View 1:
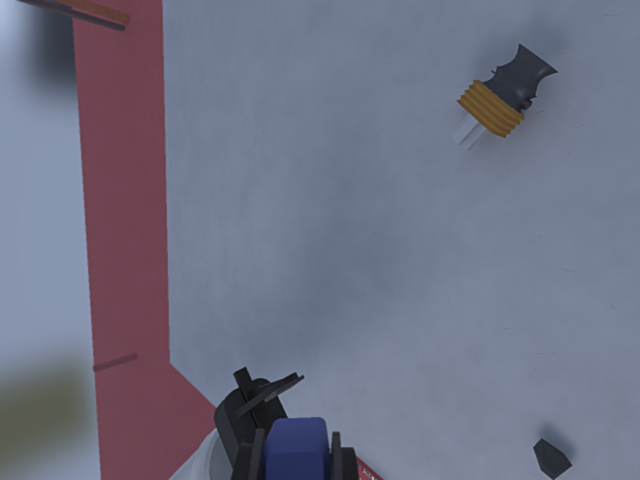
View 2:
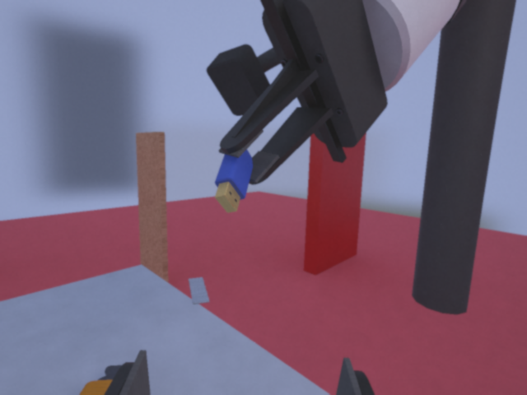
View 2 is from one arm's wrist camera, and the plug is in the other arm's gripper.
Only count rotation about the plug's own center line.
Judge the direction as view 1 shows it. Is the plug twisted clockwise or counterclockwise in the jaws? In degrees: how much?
counterclockwise, 4.3°
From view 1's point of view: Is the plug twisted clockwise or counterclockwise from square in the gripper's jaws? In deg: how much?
counterclockwise, 4.3°
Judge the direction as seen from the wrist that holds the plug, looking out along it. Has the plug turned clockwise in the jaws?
no
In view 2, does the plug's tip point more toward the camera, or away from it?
toward
